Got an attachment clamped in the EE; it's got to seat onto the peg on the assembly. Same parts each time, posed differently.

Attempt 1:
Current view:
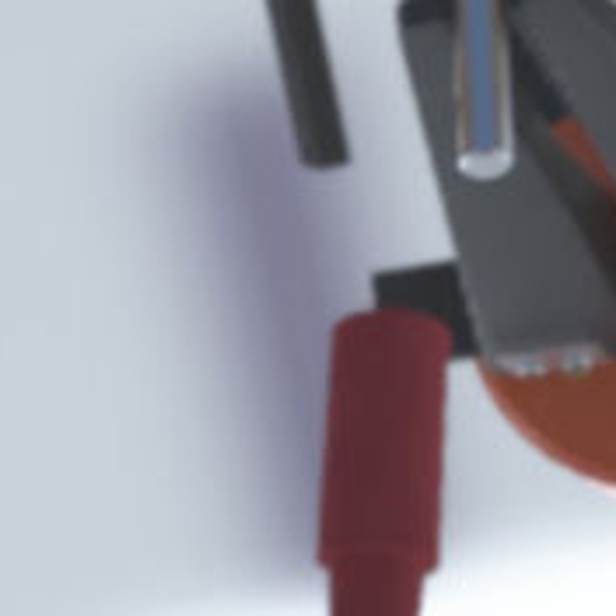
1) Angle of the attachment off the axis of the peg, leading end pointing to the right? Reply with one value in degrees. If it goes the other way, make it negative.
4
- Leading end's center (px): (390, 331)
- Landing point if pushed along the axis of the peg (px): (387, 183)

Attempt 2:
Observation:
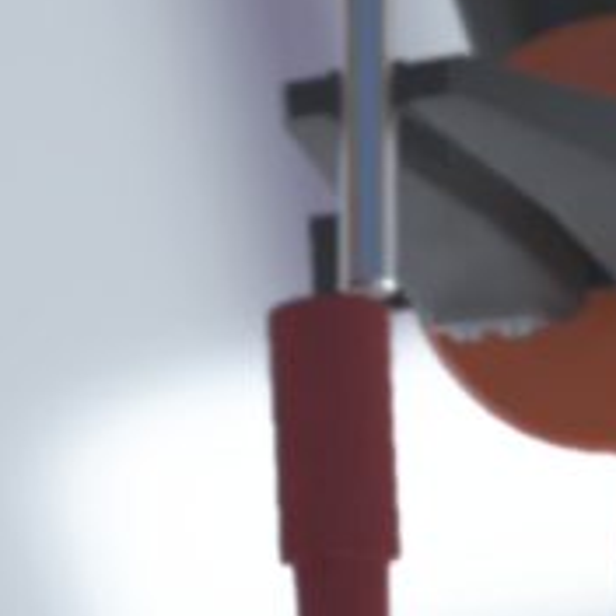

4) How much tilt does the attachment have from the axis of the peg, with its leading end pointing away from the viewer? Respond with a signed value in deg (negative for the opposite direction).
0

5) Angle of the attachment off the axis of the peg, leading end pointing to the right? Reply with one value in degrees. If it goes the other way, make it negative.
-3
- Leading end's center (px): (327, 309)
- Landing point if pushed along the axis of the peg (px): (327, 295)

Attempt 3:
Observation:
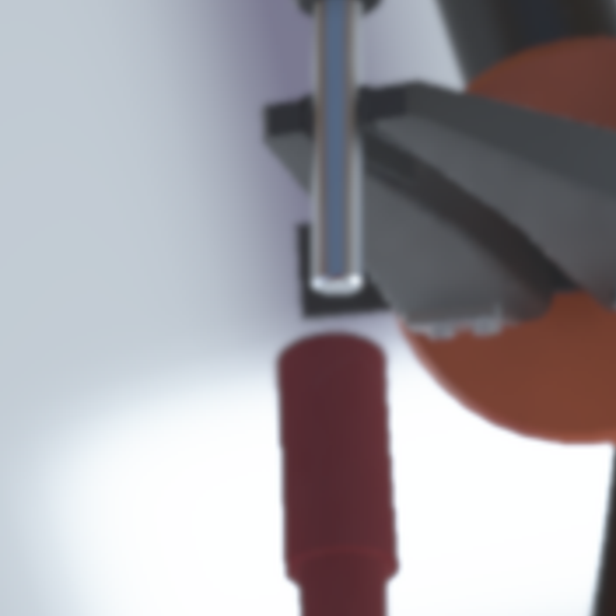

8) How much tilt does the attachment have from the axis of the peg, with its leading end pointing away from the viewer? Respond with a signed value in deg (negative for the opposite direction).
17

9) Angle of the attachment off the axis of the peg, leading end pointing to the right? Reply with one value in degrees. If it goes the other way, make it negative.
-2
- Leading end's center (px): (331, 359)
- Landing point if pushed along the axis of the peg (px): (331, 275)

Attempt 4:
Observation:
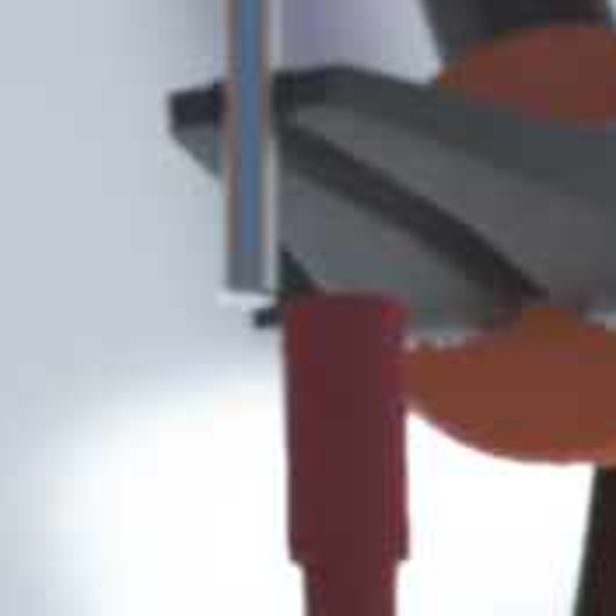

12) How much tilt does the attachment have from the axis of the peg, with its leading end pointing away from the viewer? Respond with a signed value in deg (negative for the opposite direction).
-1

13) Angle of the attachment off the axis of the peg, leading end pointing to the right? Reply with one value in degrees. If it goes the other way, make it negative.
-1
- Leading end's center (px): (342, 307)
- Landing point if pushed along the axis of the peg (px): (342, 304)

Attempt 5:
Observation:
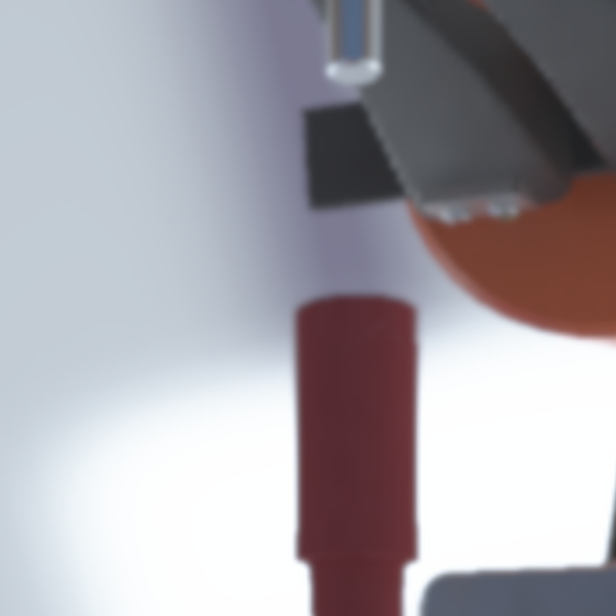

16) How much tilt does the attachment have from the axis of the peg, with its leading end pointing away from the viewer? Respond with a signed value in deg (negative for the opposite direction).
0

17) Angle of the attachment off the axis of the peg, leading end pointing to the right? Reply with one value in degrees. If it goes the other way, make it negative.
0
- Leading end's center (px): (356, 310)
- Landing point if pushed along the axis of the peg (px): (355, 66)

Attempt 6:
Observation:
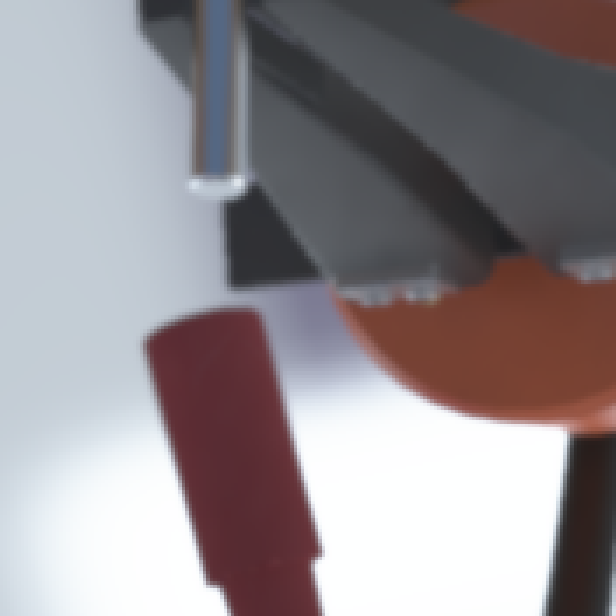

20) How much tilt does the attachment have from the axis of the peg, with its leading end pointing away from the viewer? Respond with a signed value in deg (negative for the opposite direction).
-1

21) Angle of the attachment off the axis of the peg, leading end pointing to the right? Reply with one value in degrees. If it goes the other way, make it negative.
-15
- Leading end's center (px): (201, 327)
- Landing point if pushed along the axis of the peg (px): (203, 209)

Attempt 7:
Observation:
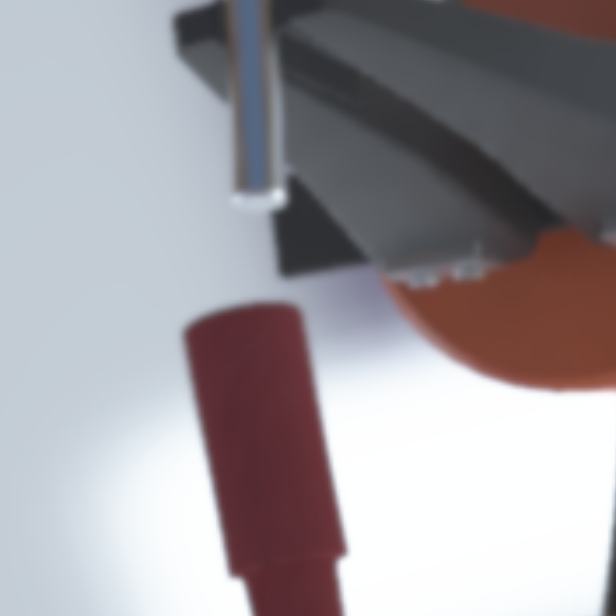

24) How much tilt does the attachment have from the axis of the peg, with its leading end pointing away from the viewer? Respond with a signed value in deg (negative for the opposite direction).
0

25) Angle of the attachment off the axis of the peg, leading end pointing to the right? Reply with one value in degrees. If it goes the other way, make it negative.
-8
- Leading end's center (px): (241, 320)
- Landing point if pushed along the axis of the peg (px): (236, 195)

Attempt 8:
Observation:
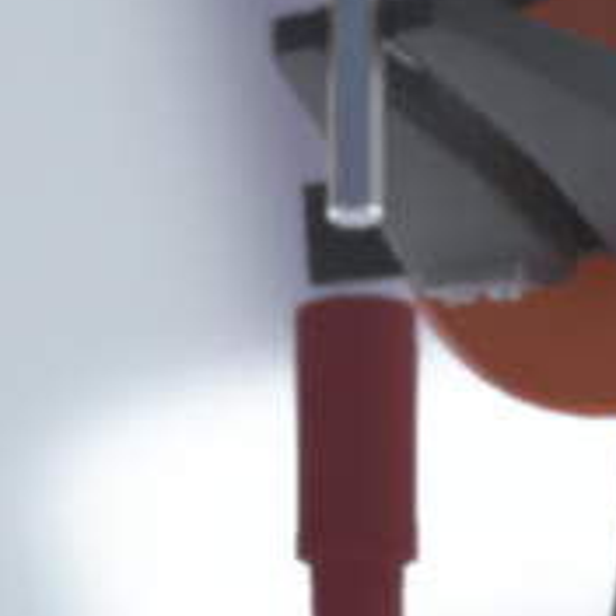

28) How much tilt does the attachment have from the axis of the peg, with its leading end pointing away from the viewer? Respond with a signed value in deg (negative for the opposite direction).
0

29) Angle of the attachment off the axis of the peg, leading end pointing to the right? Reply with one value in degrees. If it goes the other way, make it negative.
0
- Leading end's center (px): (356, 310)
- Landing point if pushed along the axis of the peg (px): (356, 218)
